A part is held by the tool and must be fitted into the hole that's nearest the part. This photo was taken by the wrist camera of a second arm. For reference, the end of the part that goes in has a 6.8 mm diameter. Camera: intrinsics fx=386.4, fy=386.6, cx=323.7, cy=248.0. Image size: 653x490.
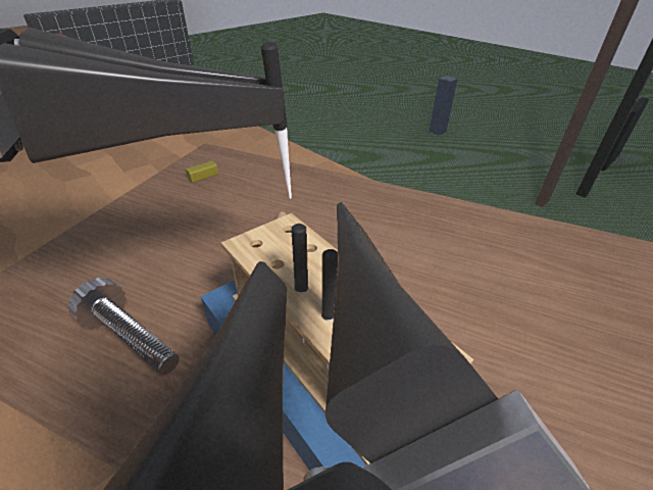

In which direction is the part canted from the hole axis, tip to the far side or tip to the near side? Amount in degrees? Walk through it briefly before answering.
If it were straight, the part would be seen about 58° from end-on
It's seen about 49° from end-on
Its tail end leans 58 - 49 = 9° to the near side, so its tip points to the far side
So: Far side, 9°

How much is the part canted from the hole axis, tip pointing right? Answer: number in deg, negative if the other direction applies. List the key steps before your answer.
Tip at [290, 197]
50 mm back along its center line: [280, 127]
If it were straight, that would be at [285, 121]
The difference has a component of 5.7 px left
At about 1.83 px/mm, that's 5.7 / 1.83 = 3.1 mm
Its tail end leans asin(3.1 / 50) = 4° that way, so its tip points right
So: 4

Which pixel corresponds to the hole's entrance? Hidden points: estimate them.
[288, 229]

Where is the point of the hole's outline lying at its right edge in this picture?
[294, 228]

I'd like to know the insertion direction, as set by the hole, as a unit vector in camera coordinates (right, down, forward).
[-0.01, 0.77, 0.64]

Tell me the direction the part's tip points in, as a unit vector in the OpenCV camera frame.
[0.04, 0.65, 0.75]

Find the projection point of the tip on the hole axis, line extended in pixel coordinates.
[286, 200]

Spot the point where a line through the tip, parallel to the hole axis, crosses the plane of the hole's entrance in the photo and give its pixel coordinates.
[292, 226]
